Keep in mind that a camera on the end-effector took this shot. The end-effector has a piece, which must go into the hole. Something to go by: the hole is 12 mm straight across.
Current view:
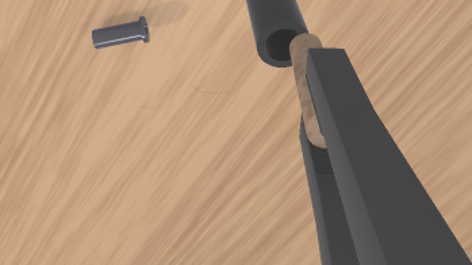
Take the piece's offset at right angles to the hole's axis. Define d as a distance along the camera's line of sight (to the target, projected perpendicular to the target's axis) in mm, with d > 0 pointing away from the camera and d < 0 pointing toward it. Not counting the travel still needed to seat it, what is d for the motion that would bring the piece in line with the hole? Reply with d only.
-2.8
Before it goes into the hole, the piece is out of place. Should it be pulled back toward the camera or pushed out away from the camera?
Pulled back
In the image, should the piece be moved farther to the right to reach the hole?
No
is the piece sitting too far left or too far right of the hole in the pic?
too far right
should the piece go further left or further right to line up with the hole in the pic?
further left
